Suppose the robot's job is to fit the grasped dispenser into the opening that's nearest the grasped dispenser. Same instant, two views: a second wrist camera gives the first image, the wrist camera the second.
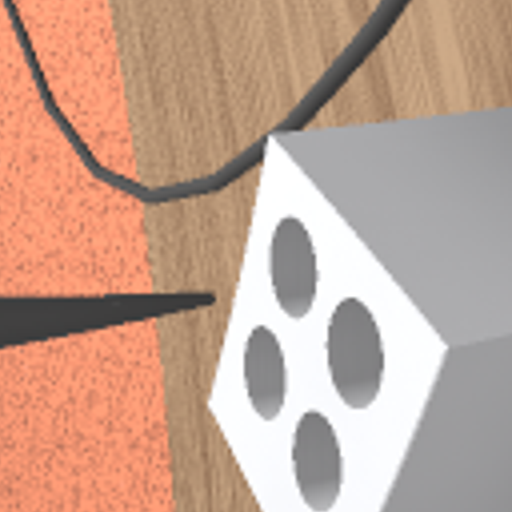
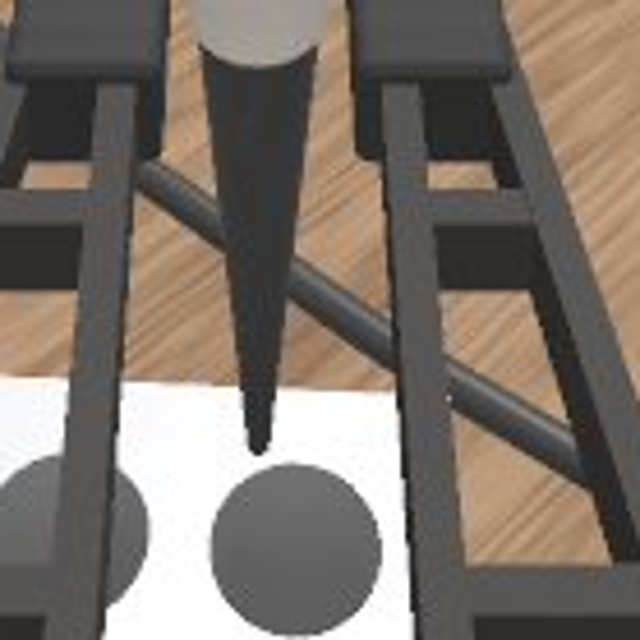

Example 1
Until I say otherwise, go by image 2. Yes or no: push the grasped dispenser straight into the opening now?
No. Shift the grasped dispenser 3.4 mm to the right. Then guide it straight in.
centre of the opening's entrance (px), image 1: x=292, y=267
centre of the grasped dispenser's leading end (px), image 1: x=212, y=298
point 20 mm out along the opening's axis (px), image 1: x=176, y=283
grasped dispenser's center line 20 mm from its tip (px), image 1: x=89, y=313
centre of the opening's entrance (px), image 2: x=295, y=547
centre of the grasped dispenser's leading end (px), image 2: x=258, y=444
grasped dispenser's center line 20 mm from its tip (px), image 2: x=258, y=277
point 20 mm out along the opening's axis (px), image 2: x=296, y=388
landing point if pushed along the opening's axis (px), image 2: x=258, y=549
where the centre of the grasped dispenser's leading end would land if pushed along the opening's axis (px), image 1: x=289, y=287
